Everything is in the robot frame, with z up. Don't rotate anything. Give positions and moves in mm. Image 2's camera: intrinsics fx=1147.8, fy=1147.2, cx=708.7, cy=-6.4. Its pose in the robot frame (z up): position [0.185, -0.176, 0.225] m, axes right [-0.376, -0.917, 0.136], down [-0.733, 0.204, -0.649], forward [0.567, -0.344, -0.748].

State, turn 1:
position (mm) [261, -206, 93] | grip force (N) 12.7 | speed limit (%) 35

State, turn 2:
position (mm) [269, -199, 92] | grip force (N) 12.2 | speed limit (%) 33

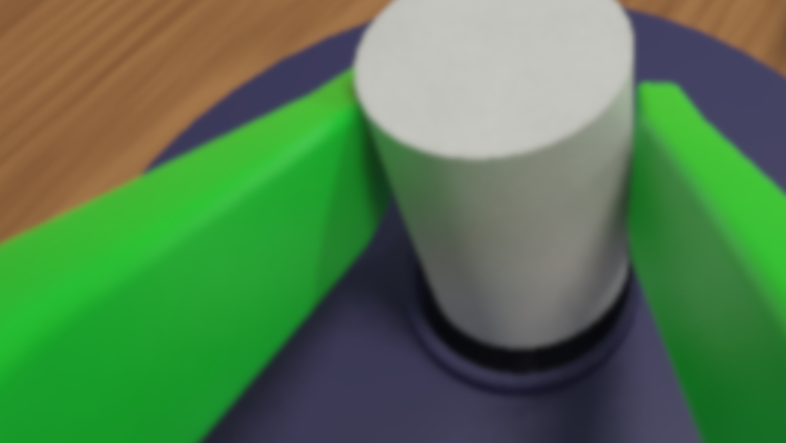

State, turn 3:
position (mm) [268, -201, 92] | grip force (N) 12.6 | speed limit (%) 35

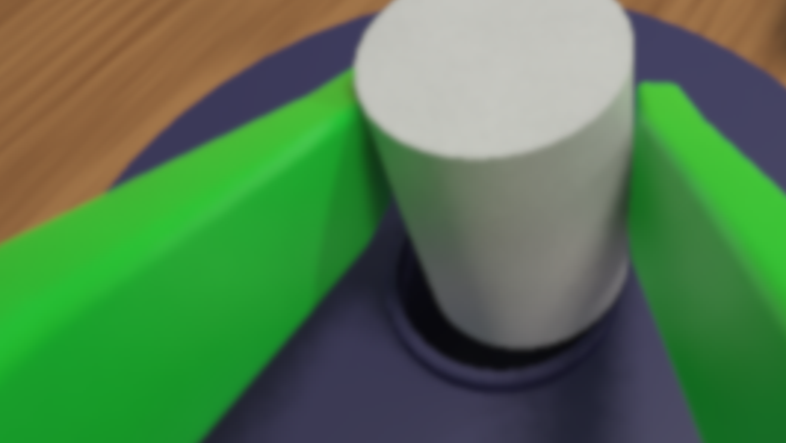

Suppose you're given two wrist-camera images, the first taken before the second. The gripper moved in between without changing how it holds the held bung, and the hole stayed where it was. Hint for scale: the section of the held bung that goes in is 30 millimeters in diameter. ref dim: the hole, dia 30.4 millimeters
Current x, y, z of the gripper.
[268, -201, 92]

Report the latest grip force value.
12.6 N

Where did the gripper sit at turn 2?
[269, -199, 92]
